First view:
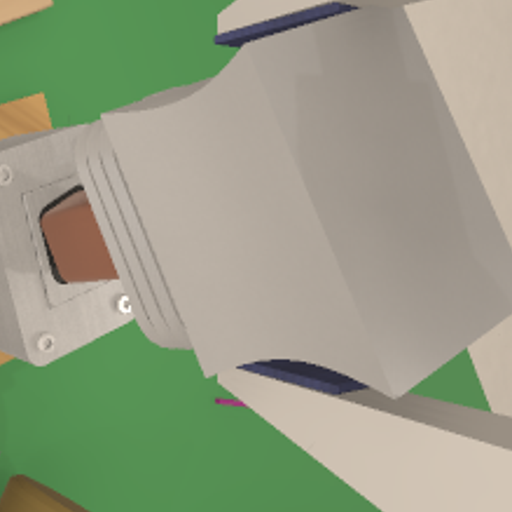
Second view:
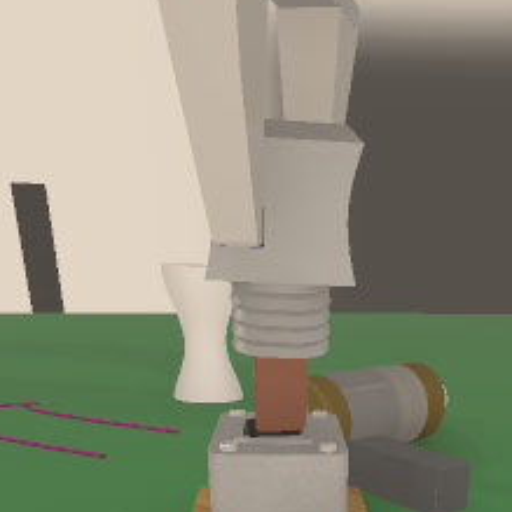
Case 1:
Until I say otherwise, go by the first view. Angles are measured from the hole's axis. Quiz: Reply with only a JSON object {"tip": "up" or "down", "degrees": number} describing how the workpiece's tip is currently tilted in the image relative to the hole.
{"tip": "down", "degrees": 10}
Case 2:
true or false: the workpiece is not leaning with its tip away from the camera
false
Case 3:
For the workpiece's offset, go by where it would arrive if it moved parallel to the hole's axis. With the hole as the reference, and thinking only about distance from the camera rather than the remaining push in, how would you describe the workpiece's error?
Closer to the camera than the target
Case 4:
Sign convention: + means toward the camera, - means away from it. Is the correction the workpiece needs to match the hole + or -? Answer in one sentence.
The correction is -.
